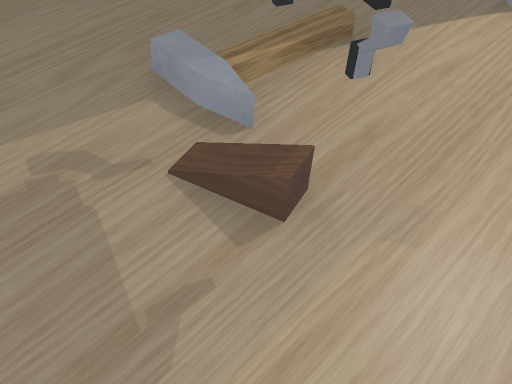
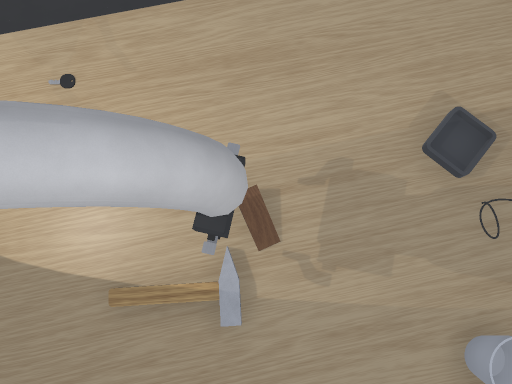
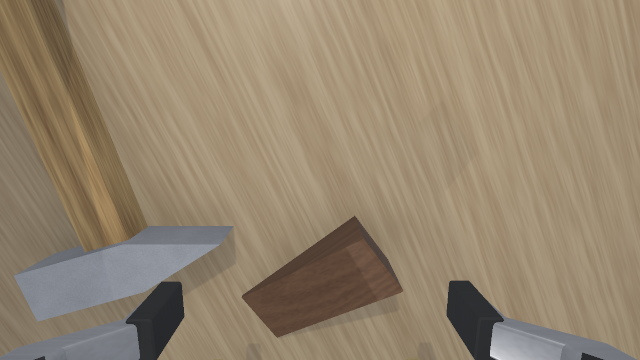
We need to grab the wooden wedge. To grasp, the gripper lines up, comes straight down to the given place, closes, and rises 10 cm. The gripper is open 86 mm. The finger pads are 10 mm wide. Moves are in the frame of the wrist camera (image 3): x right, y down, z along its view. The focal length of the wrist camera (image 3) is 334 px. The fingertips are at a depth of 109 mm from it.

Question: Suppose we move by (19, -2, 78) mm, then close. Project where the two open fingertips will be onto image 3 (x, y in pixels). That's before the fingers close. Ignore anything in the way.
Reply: (274, 245) and (427, 245)

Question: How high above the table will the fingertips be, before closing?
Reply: 29 mm

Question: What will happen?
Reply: It slips out as the fingers close.

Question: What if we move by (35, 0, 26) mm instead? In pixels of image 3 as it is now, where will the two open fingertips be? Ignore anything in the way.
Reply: (297, 276) and (509, 275)

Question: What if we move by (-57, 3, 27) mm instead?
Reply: (71, 282) and (283, 281)
